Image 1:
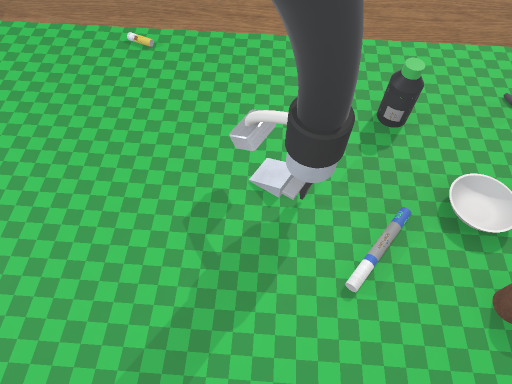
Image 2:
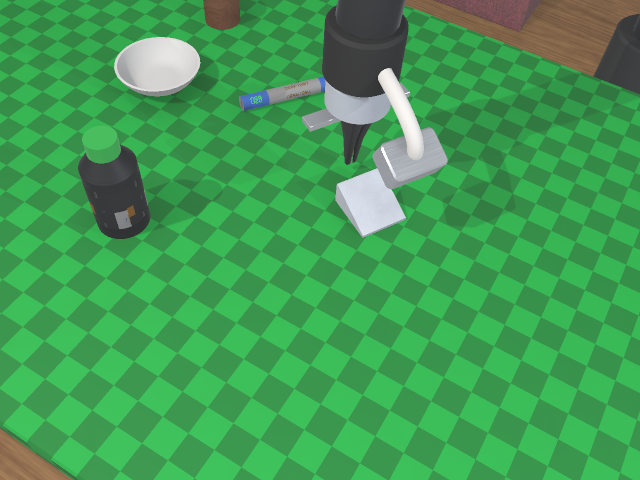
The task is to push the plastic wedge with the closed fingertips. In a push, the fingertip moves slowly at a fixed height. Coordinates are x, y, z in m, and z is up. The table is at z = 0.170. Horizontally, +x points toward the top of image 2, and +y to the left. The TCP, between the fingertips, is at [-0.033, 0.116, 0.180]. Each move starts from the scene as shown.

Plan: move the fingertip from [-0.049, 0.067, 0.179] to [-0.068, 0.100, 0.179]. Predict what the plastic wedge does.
It slides, and turns counterclockwise by about 20° (seen from above).

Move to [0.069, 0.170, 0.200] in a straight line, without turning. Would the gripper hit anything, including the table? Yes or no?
No

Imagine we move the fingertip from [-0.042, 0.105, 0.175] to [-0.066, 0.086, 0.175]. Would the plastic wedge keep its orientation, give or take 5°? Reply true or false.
false
